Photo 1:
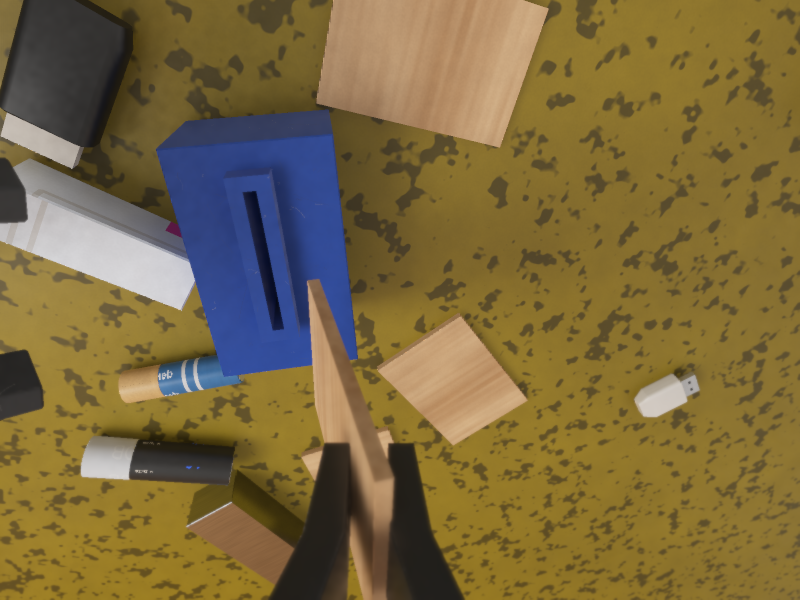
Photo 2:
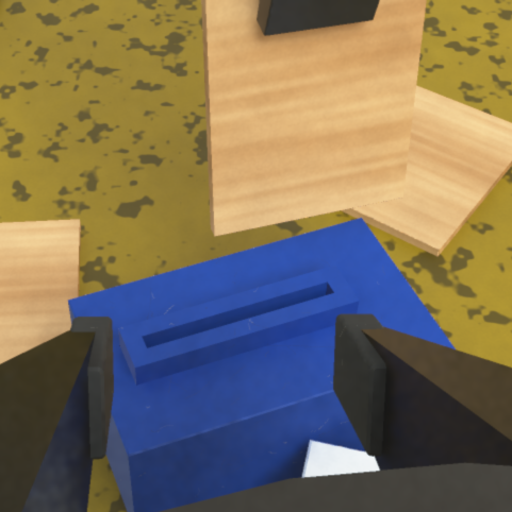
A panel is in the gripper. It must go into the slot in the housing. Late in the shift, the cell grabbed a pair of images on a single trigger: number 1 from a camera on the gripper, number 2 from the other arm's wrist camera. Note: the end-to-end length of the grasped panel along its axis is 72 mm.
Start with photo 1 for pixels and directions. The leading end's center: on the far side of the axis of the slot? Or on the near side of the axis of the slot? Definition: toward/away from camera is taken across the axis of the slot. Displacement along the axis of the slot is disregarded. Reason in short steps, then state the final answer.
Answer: Photo 1: leading end at (316, 346), slot at (265, 266)
Photo 2: leading end at (307, 213), slot at (239, 314)
Let g be the gap along the axis, d the offset away from photo 1's camera, and s the offset to the right in photo 1
s ≈ 17.4 mm
In photo 1 it looks 22.0 mm out along the axis: 0.47 g + 0.88 d - 0.11 s = 22.0
In photo 2 it looks 25.4 mm out along the axis: 0.64 g + 0.17 d + 0.75 s = 25.4
Solving: g = 14.1 mm, d = 19.7 mm
So: Far side
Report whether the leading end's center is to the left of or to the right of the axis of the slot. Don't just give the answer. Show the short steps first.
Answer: Leading end at (316, 346), slot at (265, 266)
Gap along the axis ≈ 14.2 mm
Pushed straight in, it lands at (316, 321)
Its miss has a component of 54.5 px right
Scale that way ≈ 3.14 px/mm
Offset = 54.5 / 3.14 = 17.4 mm
So: Right
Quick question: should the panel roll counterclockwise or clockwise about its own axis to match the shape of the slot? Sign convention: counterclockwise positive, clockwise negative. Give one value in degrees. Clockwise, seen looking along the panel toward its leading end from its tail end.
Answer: 5
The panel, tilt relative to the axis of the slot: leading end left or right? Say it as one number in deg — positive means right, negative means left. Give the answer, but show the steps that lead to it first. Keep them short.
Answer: Leading end at (316, 346)
50 mm back along its center line: (354, 473)
If it were straight, that would be at (319, 479)
The difference has a component of 34.8 px right
At about 4.4 px/mm, that's 34.8 / 4.4 = 7.9 mm
Its tail end leans asin(7.9 / 50) = 9° that way, so its leading end points left
So: -9
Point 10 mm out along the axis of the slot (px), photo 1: (262, 281)
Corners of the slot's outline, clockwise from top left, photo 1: (242, 192), (256, 190), (284, 329), (272, 330)
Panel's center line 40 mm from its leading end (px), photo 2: (313, 61)
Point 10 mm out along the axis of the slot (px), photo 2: (240, 286)
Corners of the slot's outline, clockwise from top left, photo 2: (141, 336), (327, 281), (334, 292), (146, 348)
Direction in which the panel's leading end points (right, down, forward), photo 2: [0.07, 0.76, 0.65]
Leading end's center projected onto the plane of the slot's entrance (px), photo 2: (302, 253)
